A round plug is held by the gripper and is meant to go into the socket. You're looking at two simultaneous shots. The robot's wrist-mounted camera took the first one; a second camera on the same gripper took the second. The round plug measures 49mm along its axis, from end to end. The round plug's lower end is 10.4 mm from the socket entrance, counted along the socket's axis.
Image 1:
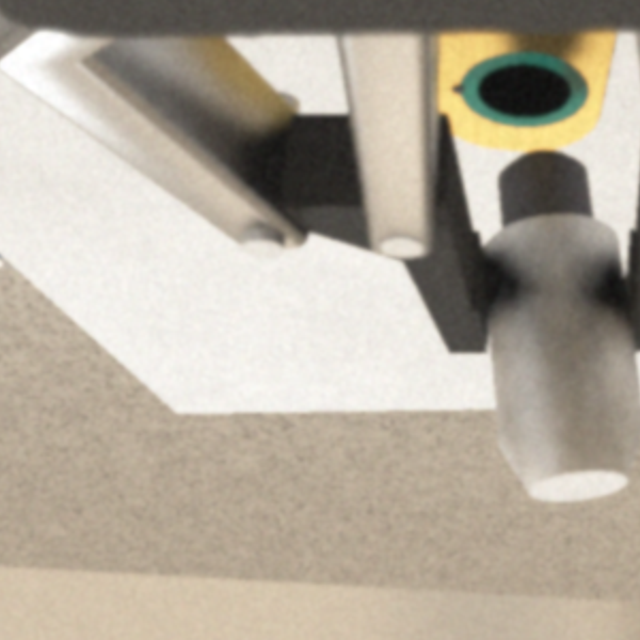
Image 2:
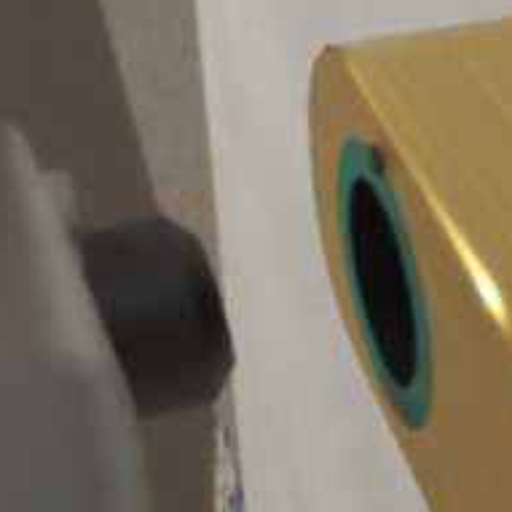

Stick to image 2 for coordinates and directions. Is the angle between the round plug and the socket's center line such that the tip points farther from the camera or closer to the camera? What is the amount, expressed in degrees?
closer, 2°

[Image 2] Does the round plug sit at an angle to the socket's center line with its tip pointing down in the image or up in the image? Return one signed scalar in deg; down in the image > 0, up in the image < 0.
-6

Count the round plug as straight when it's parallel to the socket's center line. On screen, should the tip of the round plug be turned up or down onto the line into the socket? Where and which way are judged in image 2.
down

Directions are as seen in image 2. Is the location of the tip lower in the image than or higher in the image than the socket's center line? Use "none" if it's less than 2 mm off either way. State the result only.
none

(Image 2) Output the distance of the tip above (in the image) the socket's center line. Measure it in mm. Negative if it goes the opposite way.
0.3

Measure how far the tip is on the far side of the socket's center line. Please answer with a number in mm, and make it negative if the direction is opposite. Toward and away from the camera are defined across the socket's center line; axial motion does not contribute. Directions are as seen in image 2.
4.8

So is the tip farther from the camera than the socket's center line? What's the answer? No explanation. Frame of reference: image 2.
yes
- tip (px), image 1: (541,166)
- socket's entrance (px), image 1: (524,91)
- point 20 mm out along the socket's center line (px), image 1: (522,209)
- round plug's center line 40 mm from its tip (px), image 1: (570,421)
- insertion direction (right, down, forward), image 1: [-0.01, -0.91, 0.41]
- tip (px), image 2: (214,299)
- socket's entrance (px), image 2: (381,280)
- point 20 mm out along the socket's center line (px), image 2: (84,323)
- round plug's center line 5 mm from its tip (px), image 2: (144,316)
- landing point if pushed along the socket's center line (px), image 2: (363,278)
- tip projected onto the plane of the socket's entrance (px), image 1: (541,107)

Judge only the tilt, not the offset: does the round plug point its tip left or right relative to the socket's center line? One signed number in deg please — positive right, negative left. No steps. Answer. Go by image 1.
-6
